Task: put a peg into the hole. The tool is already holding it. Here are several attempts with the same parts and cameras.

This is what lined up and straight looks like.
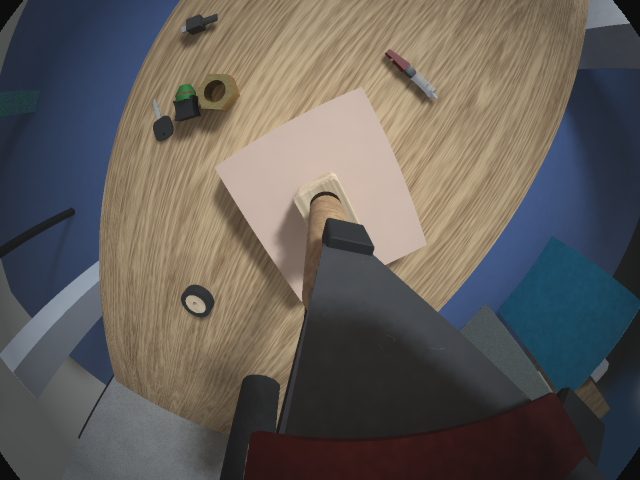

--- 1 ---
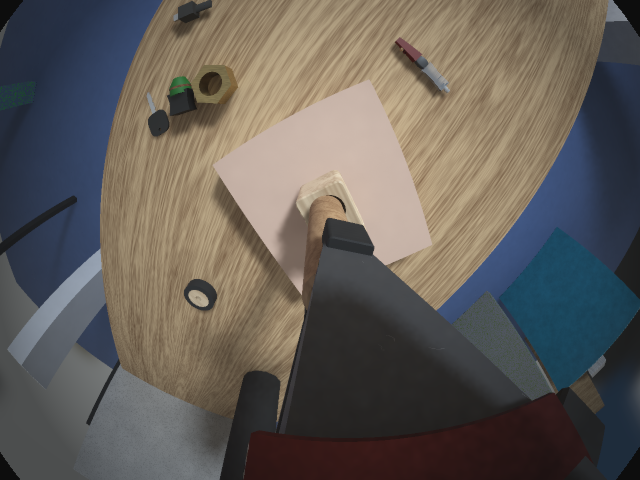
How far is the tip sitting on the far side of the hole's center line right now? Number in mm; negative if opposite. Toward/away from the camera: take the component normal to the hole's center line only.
-0.8

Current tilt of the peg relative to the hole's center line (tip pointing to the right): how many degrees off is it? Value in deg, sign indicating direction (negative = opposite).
-1

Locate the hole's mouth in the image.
(329, 210)

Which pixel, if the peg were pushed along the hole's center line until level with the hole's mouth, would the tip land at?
(326, 210)

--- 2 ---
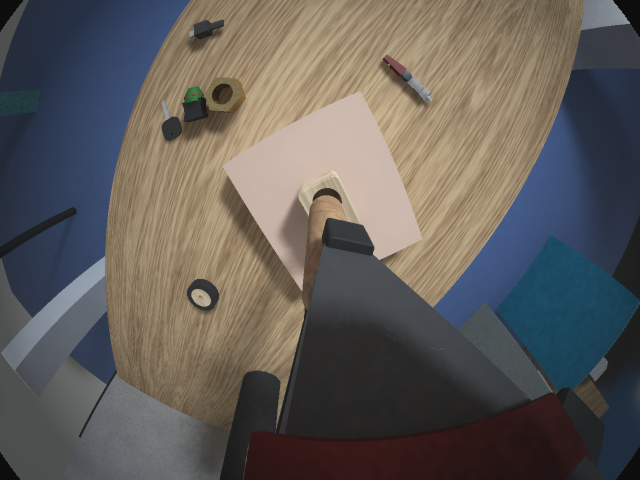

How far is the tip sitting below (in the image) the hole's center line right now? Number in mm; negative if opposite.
-0.5

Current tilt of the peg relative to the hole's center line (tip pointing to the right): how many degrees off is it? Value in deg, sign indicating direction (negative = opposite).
0

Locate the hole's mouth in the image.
(327, 202)

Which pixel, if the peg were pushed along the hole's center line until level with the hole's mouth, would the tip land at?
(324, 201)
